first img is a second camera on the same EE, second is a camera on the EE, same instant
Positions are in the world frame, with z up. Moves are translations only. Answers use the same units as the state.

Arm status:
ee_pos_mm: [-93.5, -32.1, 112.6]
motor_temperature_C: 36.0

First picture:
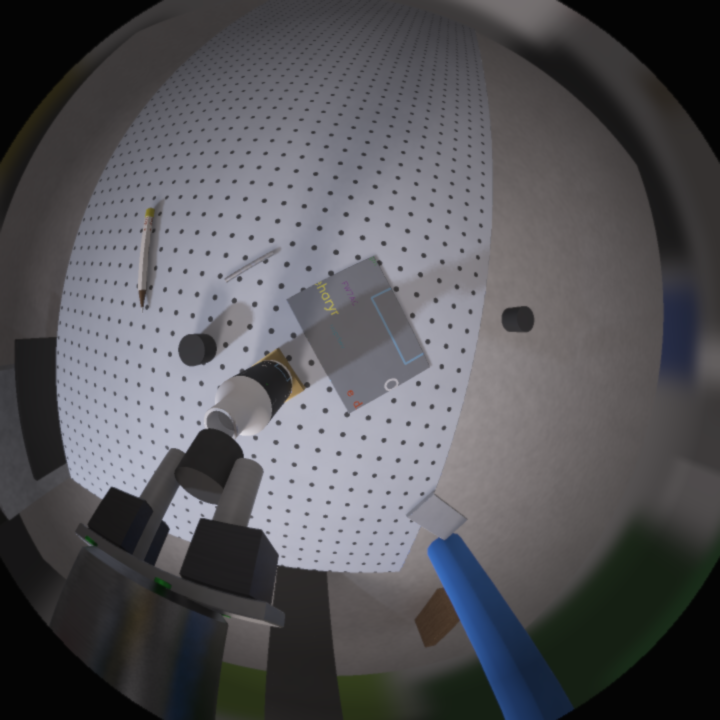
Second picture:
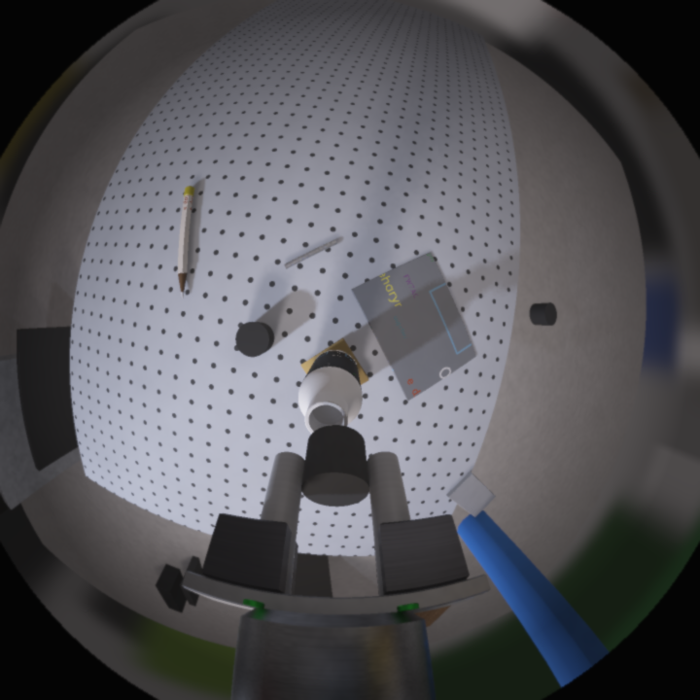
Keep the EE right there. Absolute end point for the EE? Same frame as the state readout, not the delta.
[-93.5, -32.1, 112.6]
